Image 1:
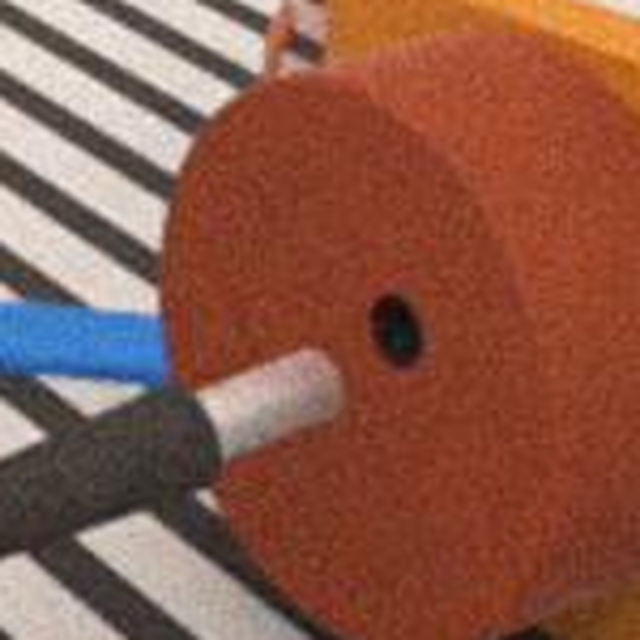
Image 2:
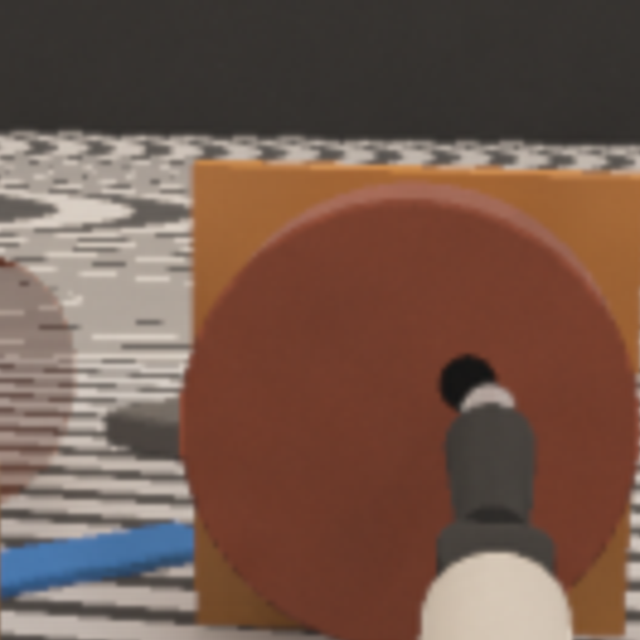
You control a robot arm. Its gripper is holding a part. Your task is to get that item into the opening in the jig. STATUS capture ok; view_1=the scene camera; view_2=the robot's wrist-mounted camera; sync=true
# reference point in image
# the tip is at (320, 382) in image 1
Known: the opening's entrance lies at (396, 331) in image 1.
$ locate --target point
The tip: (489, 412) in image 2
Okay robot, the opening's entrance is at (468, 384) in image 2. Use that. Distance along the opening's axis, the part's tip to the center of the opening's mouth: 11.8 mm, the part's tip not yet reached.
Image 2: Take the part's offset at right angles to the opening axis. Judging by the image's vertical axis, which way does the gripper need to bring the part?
Up

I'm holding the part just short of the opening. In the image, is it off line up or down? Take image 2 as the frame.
down

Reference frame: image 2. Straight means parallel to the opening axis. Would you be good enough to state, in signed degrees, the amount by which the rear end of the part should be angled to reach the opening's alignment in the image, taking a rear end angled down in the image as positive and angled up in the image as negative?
-3°

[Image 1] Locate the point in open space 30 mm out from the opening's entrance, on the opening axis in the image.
(147, 415)

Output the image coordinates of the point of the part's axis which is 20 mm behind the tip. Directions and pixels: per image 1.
(149, 450)

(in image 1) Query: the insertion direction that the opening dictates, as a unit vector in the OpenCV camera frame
[0.75, -0.20, 0.63]

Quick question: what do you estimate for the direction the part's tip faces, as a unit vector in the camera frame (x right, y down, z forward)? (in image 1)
[0.75, -0.24, 0.61]

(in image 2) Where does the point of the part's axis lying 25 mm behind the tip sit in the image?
(491, 470)

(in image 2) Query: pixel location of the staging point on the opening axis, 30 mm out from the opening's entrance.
(467, 435)

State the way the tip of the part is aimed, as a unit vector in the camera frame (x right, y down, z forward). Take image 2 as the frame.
[0.00, -0.33, 0.94]

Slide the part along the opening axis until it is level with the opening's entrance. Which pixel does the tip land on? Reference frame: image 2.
(488, 393)

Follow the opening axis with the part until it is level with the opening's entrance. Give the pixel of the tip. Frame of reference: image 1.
(414, 350)

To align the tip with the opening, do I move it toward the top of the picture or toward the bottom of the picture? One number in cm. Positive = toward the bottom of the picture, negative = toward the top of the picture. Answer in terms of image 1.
-0.22
